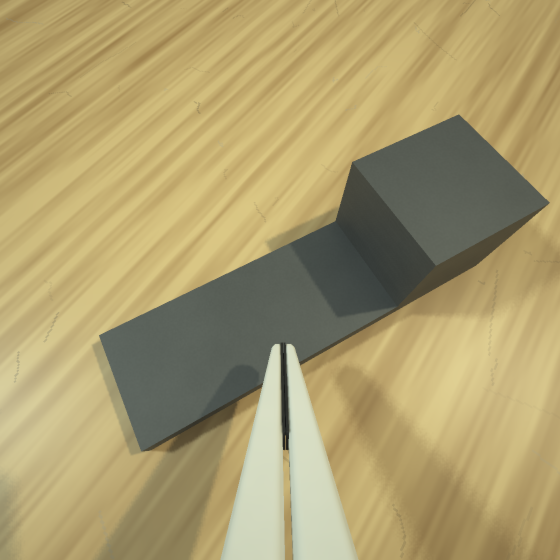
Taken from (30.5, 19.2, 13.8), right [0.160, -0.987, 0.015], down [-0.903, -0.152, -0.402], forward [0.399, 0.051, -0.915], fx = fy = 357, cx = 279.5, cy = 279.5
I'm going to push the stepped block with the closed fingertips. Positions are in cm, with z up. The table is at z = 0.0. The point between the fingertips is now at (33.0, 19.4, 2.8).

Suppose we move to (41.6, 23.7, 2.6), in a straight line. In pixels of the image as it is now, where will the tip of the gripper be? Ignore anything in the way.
(211, 132)

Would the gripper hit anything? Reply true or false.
false
